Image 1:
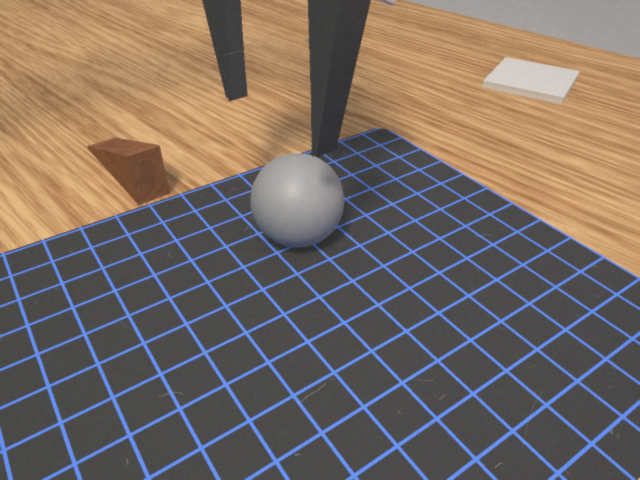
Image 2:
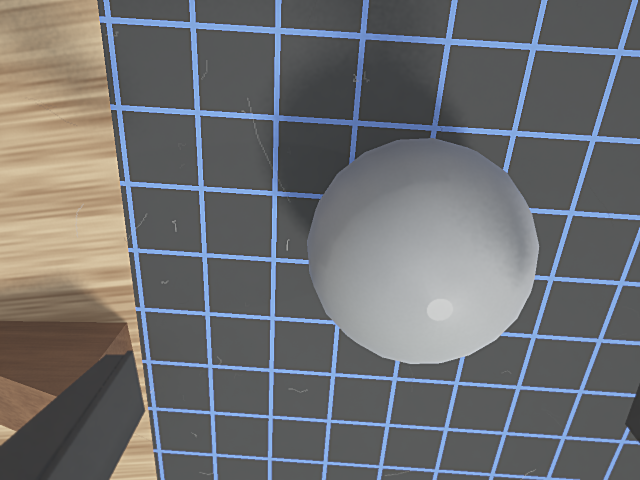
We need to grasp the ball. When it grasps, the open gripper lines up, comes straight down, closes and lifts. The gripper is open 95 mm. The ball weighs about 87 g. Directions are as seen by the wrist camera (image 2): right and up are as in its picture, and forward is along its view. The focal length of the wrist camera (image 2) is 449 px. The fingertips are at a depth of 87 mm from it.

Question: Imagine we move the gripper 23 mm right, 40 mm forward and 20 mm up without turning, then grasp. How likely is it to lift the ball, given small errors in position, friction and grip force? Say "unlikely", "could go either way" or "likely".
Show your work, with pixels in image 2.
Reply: Open fingertips: (278, 268) and (617, 274)
Their height above the table: 41 mm
Way in: clear.
The fingers overlap it by 24 mm from their tips.
Width at the pads: 61 mm
Once gripped, the pads press on it about 10° from head-on.
Weight: about 87 g
Center of mass: (416, 250), 2 mm horizontally from the middle of where it's gripped
The pads can hold that.
Answer: likely

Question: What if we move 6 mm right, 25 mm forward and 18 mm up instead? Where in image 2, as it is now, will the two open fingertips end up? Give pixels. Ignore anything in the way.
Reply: (201, 277) and (586, 284)

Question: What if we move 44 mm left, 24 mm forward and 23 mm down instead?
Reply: (0, 444) and (382, 456)
